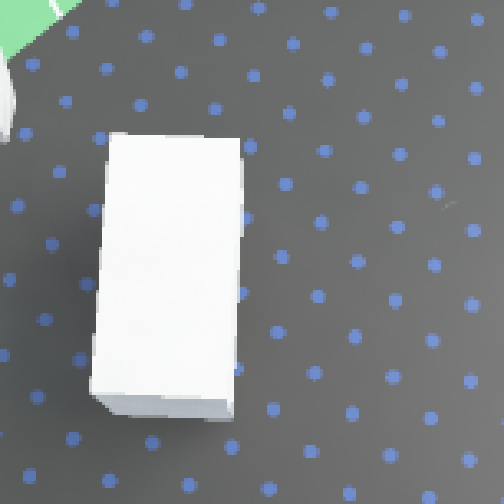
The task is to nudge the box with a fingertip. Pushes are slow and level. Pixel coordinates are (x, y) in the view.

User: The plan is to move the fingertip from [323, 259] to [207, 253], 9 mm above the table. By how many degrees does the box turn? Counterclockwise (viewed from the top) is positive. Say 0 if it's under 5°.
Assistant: 24
